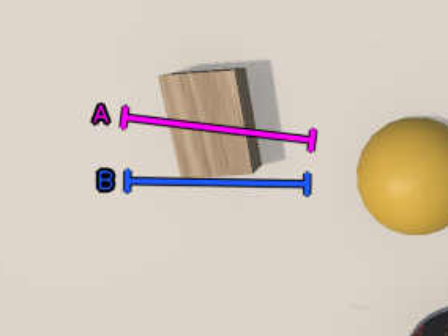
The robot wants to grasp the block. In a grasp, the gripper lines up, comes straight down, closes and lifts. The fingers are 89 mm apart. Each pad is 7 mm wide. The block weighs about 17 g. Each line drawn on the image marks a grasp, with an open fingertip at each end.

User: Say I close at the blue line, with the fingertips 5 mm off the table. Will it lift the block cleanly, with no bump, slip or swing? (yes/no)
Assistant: no
